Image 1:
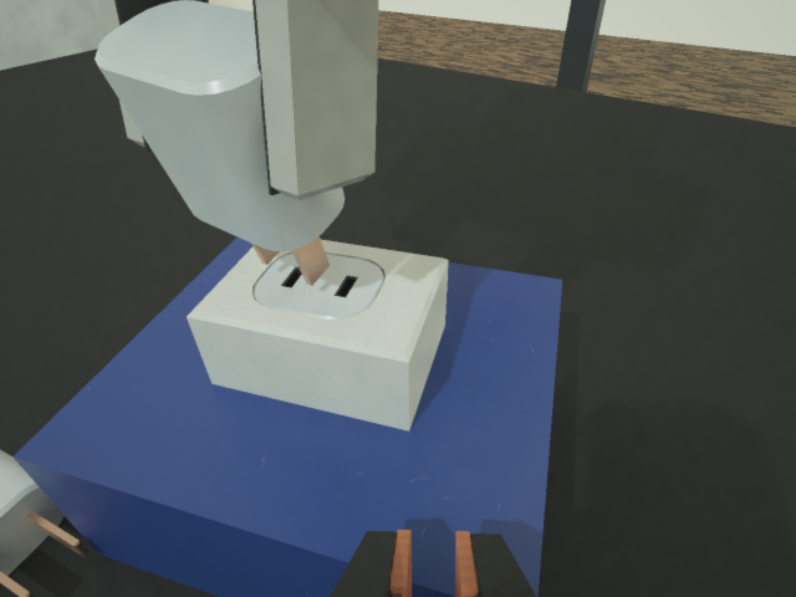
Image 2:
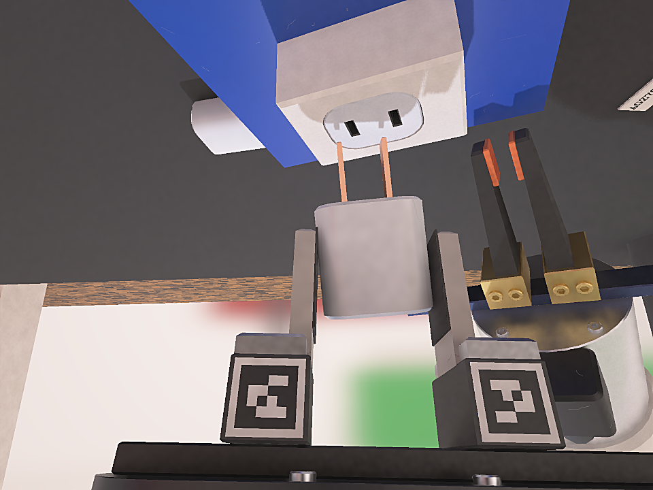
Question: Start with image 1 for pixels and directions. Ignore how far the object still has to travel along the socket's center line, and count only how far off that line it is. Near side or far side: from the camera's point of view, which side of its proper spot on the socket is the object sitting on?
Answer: Far side
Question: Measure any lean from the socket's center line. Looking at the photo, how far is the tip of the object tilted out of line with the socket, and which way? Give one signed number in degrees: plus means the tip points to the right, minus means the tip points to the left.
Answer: 10°
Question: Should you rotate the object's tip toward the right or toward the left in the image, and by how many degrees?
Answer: Toward the left, 10°
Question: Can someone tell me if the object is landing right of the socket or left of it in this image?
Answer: It's landing left of it.
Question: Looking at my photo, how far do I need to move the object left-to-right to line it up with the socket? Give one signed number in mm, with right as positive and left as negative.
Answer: +4.4 mm
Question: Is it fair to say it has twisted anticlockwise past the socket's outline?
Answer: No
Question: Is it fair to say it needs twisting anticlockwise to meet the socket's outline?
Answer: Yes
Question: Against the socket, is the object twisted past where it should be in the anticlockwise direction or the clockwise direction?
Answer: clockwise
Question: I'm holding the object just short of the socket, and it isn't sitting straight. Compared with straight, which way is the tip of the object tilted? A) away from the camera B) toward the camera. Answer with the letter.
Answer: A
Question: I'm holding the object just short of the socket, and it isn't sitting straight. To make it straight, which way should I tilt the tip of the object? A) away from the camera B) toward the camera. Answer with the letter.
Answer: B
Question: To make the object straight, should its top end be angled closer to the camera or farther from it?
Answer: It should be angled farther from the camera.
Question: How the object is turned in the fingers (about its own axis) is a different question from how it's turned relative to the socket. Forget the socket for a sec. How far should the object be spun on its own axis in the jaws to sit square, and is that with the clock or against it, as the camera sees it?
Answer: 3 degrees with the clock
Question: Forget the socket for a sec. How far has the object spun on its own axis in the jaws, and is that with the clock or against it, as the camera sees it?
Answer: 3 degrees against the clock
